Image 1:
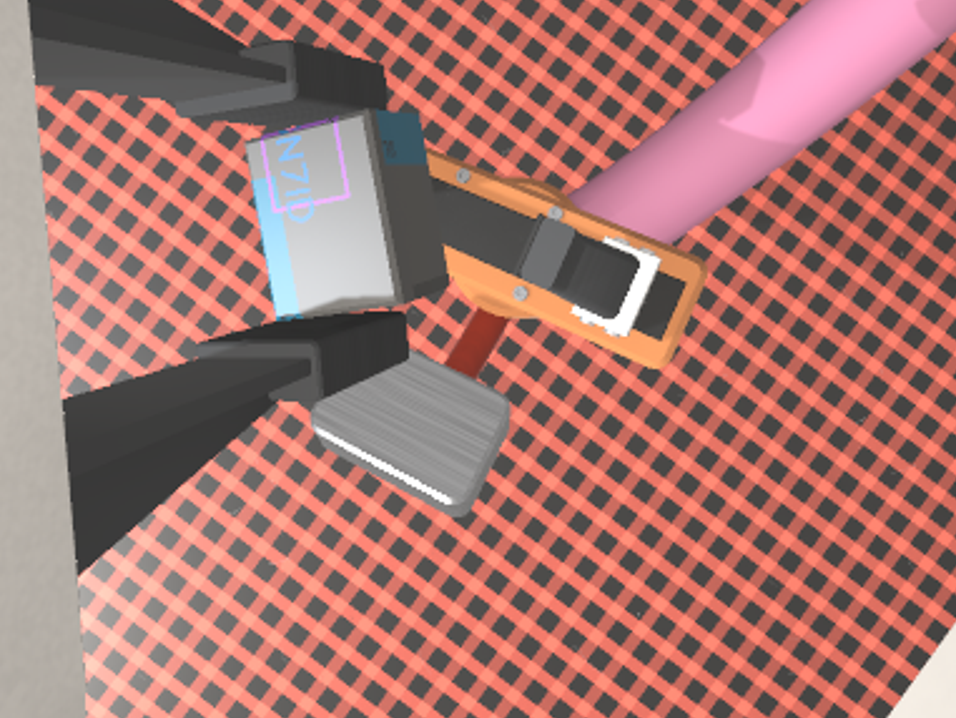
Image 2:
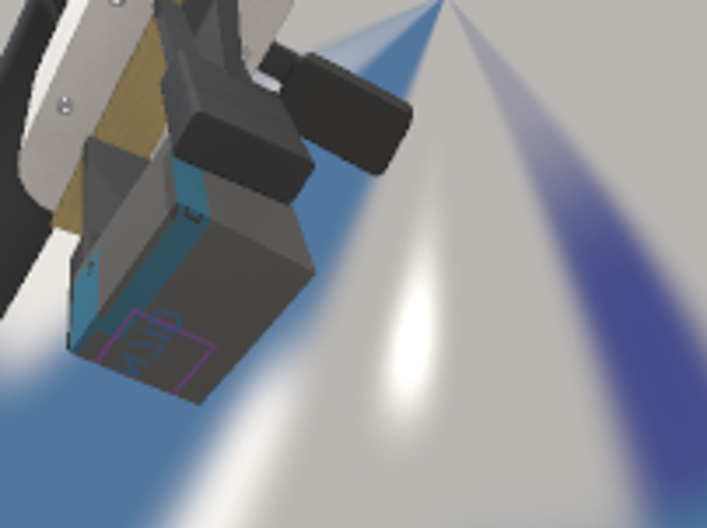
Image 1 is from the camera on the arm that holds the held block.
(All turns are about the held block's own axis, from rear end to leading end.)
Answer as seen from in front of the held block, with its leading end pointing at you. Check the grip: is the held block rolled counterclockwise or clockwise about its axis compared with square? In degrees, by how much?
Clockwise, 5°

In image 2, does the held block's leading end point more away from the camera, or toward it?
Toward

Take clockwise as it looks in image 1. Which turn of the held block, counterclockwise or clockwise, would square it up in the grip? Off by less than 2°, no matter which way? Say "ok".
Clockwise
